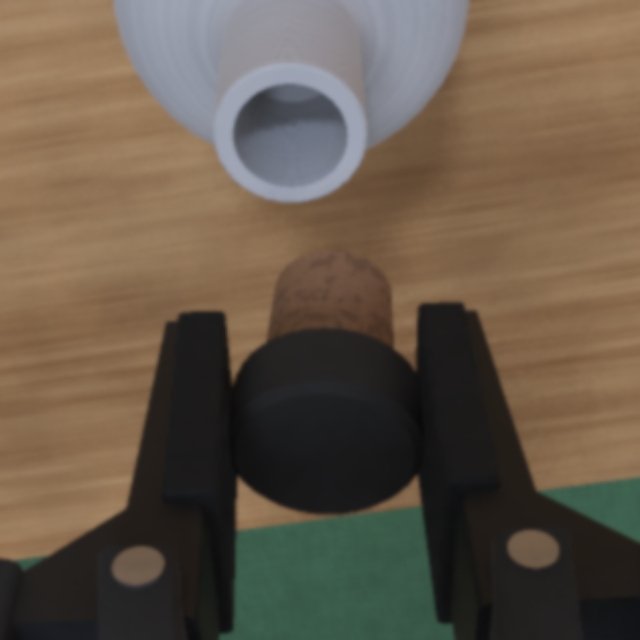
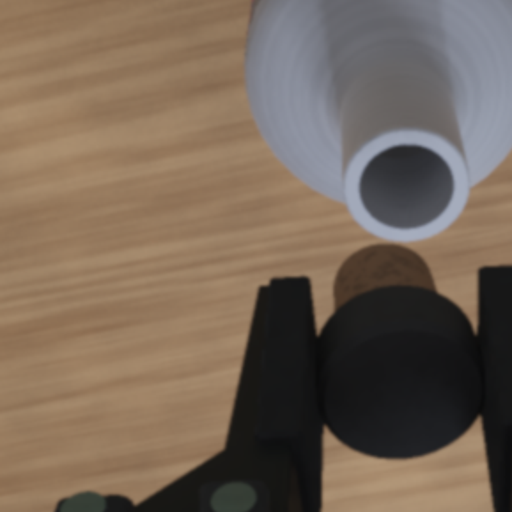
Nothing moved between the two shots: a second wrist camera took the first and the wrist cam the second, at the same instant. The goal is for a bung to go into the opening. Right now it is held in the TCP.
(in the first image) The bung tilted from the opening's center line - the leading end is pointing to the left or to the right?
Right
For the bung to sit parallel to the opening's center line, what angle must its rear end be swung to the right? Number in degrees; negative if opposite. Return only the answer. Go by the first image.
3
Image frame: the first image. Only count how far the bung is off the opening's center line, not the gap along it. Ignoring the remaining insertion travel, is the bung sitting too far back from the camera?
Yes.
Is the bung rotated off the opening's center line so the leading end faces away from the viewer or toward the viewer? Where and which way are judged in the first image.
Toward
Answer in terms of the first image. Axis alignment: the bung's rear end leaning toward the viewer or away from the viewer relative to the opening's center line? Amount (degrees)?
4° away
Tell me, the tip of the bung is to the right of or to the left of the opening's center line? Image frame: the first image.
Right
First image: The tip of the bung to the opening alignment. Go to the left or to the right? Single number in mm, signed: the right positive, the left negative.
-6
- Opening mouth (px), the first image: [290, 137]
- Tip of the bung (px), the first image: [333, 296]
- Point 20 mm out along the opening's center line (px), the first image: [289, 212]
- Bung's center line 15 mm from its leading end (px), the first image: [328, 379]
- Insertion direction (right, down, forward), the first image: [-0.03, -0.69, 0.72]
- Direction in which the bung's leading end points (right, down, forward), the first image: [0.03, -0.74, 0.67]
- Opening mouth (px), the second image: [406, 187]
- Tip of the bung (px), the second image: [383, 287]
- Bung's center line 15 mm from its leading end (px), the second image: [393, 343]
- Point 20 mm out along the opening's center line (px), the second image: [414, 250]
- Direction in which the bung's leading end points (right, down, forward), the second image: [-0.12, -0.59, 0.80]
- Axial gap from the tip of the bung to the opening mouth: 35 mm
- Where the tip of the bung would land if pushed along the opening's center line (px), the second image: [374, 173]
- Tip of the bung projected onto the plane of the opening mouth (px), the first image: [328, 155]
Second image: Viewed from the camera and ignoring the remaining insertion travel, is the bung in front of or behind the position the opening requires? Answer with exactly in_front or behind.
in_front
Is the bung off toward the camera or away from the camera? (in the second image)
toward the camera
